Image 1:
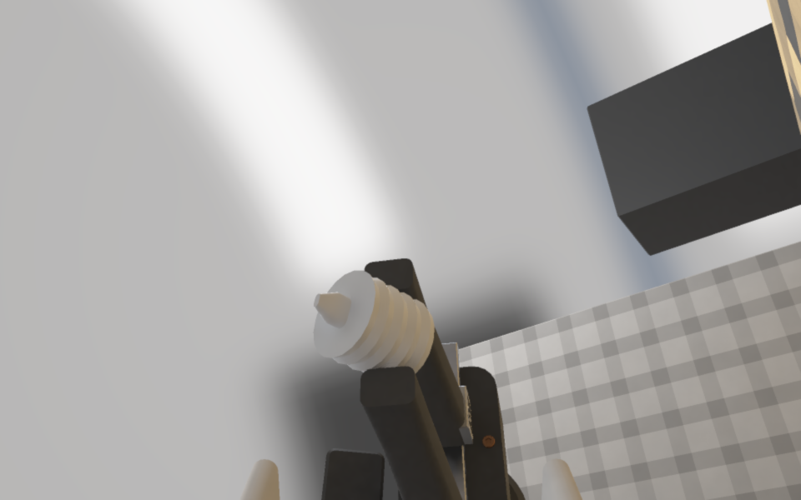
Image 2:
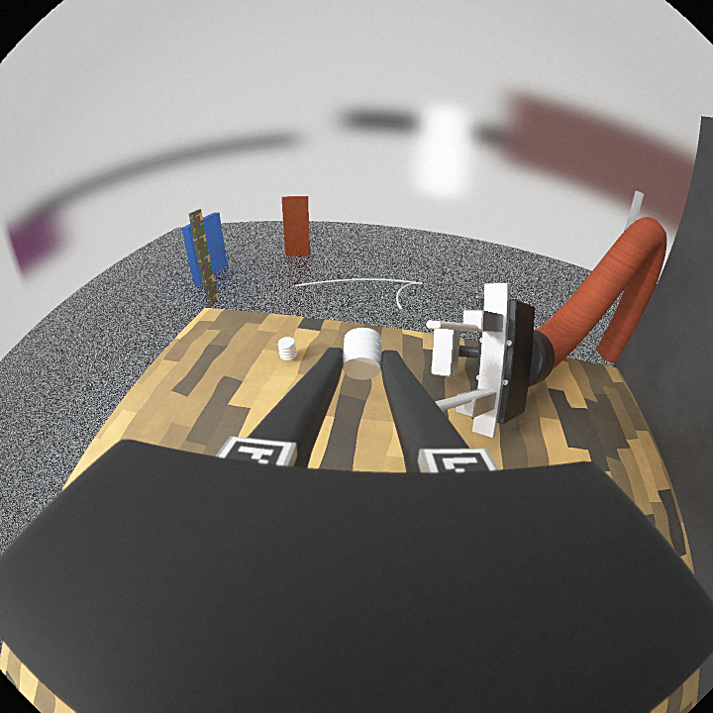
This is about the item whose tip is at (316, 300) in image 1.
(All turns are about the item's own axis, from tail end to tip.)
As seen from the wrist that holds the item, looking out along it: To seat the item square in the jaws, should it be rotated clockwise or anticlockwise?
Clockwise

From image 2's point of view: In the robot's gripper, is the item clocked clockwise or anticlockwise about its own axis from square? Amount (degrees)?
17° anticlockwise

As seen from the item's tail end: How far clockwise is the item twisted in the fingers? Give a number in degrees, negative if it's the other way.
-17

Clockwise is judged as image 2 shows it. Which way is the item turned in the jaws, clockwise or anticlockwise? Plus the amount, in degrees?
17° anticlockwise
